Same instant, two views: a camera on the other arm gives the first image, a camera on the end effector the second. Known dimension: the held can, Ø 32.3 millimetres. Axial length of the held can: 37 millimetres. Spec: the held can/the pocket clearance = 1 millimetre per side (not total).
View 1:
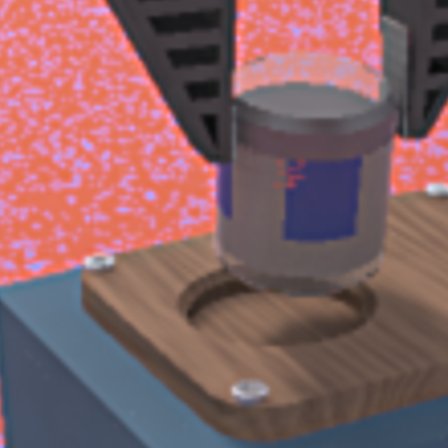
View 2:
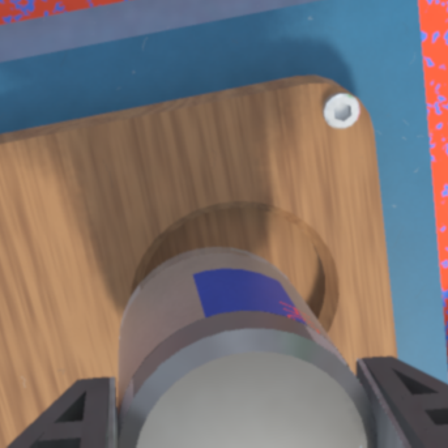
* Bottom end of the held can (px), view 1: [298, 257]
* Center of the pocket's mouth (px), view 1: [277, 301]
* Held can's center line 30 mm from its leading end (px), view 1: [307, 118]
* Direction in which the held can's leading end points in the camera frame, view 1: [-0.06, 0.71, 0.70]
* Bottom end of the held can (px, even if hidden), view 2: [213, 334]
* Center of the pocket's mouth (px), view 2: [235, 299]
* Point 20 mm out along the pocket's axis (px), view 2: [255, 364]
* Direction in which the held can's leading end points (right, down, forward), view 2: [-0.08, -0.14, 0.99]
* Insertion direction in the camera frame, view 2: [-0.08, -0.28, 0.96]
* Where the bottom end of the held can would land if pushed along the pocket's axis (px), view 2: [207, 311]
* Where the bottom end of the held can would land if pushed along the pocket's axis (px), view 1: [298, 293]

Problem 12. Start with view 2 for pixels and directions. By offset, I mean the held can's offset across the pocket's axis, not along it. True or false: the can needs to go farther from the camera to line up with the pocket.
False

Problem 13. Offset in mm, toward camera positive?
-0.9 mm

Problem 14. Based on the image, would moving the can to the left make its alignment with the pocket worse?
Yes

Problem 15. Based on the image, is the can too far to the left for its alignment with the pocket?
Yes

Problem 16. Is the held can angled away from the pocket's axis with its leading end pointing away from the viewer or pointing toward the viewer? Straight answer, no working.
Away
